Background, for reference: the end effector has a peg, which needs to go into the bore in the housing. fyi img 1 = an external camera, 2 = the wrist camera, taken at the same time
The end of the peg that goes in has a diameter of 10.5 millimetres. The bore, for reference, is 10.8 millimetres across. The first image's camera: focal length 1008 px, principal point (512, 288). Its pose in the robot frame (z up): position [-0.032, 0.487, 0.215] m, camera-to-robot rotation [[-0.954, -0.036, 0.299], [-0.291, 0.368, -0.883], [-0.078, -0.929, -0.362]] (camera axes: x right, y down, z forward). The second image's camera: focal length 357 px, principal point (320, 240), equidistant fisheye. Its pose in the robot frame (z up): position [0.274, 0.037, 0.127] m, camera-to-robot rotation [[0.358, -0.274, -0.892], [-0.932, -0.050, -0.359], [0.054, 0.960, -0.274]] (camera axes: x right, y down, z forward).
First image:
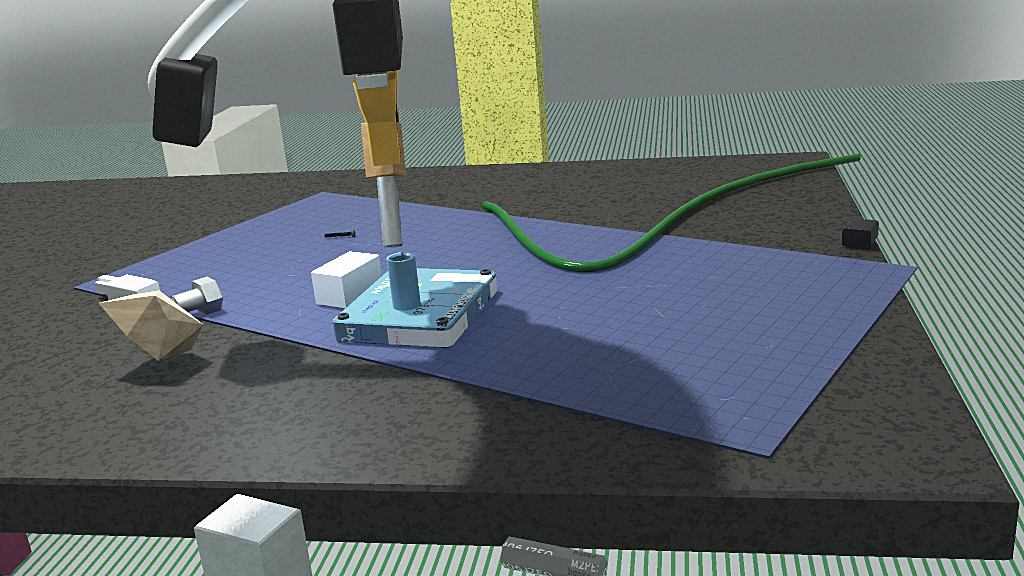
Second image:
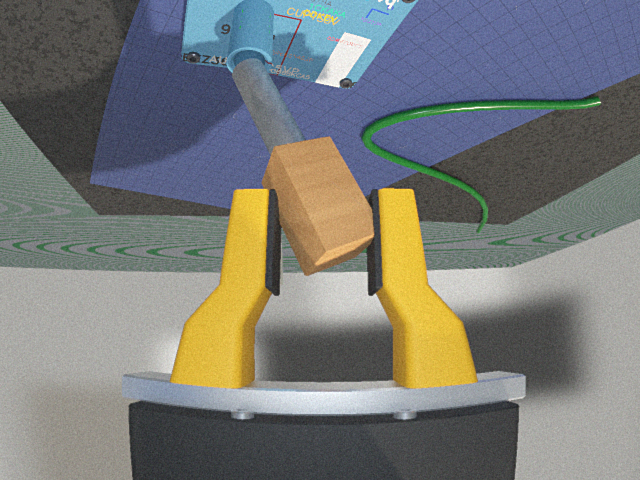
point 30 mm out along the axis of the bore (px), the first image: (394, 203)
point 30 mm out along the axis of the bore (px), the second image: (244, 136)
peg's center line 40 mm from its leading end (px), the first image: (385, 172)
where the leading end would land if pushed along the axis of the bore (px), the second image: (247, 56)
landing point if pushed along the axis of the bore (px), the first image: (394, 257)
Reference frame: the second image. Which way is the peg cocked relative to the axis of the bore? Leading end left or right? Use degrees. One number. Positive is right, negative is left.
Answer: -22.0
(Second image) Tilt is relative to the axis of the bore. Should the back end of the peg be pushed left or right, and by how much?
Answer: Left, 22.0°
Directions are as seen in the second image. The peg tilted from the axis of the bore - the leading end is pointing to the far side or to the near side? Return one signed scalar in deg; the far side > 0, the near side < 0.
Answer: 5.3
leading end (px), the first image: (393, 247)
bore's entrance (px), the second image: (249, 63)
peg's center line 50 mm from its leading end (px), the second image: (314, 198)
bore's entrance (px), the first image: (400, 256)
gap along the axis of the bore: 5.8 mm
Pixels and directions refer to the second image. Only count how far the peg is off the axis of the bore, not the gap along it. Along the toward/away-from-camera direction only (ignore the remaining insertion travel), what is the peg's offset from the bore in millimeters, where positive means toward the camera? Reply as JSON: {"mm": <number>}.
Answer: {"mm": 3.2}
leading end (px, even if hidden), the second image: (246, 69)
